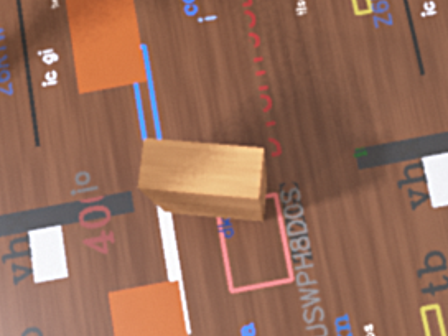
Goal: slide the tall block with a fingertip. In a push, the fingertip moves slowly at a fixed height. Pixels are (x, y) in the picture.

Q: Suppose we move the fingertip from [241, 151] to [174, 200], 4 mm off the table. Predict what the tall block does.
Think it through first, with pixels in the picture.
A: In the picture, it goes mostly left.
The center of mass is at [209, 183]. Projected to the push's height, it's at [215, 195].
The push's line passes above the center of mass.
Pushing left, above the center of mass, turns it counterclockwise.
Answer: It slides, and turns counterclockwise by about 25° (seen from above).
